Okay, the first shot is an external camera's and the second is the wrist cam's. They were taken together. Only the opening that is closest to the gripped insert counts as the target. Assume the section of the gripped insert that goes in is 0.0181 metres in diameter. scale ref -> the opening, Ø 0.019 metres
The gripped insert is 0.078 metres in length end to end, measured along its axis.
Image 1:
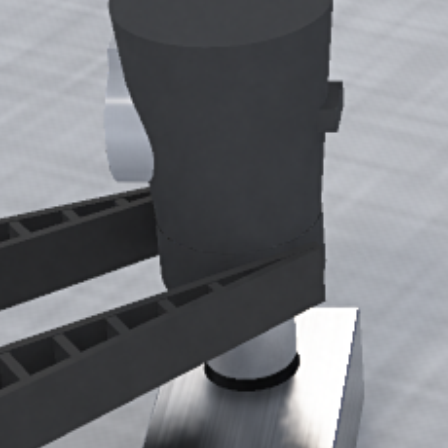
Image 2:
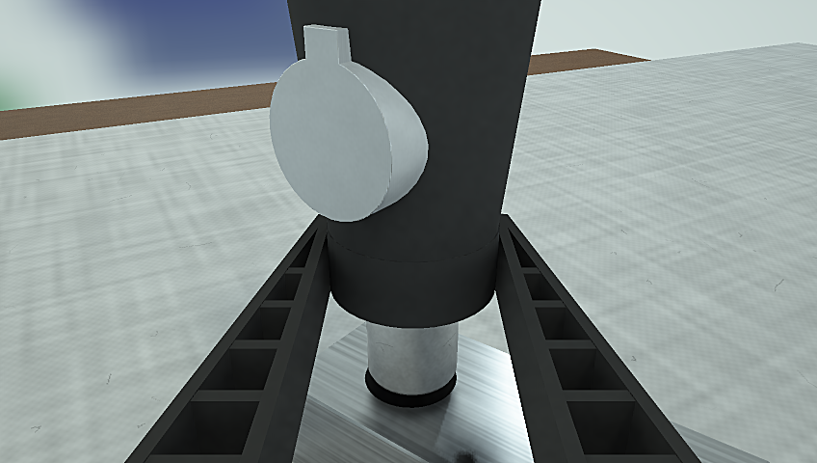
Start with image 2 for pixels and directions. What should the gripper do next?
It's lined up and straight, so guide it straight in.

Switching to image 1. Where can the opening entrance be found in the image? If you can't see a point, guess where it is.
(252, 364)

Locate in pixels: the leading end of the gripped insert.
(251, 354)

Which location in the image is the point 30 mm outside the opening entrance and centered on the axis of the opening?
(241, 233)

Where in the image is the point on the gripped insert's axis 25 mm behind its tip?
(242, 245)

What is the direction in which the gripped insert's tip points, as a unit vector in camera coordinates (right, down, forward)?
[-0.02, 0.87, 0.49]

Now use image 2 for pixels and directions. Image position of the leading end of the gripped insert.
(412, 366)

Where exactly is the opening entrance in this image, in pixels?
(410, 376)

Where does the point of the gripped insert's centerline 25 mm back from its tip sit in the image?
(412, 259)

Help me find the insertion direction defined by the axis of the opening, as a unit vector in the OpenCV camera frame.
[0.00, 0.90, 0.43]

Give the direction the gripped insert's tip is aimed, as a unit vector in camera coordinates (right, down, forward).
[0.00, 0.90, 0.43]

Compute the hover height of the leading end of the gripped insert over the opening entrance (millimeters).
3

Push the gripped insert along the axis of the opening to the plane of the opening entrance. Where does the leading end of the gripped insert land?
(412, 376)

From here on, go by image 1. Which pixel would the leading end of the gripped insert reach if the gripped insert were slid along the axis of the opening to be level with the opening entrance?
(252, 365)

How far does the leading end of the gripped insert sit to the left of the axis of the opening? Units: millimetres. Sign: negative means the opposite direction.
0
